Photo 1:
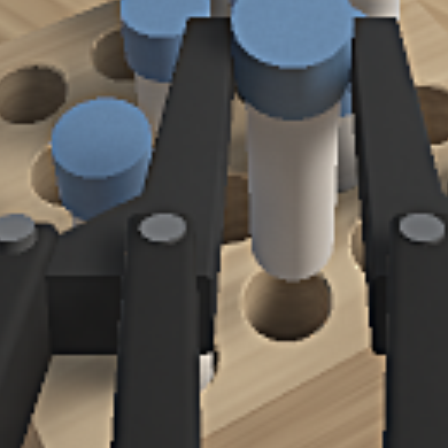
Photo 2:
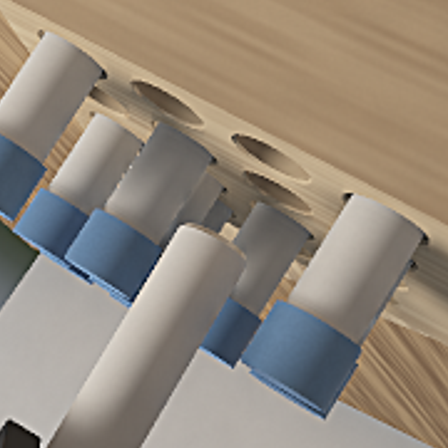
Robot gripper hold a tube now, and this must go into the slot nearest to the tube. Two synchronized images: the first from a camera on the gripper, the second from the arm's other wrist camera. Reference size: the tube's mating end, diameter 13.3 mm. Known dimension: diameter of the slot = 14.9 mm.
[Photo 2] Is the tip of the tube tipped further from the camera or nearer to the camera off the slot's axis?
Further
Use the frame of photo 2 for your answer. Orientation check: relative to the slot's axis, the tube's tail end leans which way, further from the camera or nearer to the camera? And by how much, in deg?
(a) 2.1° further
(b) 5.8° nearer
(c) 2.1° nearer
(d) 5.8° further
b
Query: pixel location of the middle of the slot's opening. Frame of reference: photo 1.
(286, 299)
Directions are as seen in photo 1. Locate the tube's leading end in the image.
(292, 244)
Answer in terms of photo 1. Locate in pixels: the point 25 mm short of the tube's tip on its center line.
(292, 160)
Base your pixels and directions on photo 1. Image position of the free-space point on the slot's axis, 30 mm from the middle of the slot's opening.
(285, 190)
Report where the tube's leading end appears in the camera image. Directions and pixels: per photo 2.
(215, 242)
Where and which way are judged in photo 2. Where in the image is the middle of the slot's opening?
(271, 159)
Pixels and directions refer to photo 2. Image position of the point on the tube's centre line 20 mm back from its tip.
(156, 340)
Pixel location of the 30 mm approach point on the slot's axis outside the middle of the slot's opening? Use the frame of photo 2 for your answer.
(180, 302)
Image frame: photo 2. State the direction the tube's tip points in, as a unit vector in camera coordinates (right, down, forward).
[0.52, -0.83, 0.17]
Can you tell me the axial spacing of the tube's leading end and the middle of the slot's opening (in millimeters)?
17.9
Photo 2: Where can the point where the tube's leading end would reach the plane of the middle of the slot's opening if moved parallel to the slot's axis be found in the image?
(269, 155)
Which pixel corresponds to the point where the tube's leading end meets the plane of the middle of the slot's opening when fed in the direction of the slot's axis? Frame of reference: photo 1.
(292, 307)
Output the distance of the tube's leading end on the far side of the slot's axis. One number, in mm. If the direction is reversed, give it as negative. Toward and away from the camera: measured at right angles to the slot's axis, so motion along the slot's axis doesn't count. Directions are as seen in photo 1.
-1.5
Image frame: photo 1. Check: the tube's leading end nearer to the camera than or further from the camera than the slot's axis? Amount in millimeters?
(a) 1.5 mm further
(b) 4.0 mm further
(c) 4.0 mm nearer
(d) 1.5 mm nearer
d
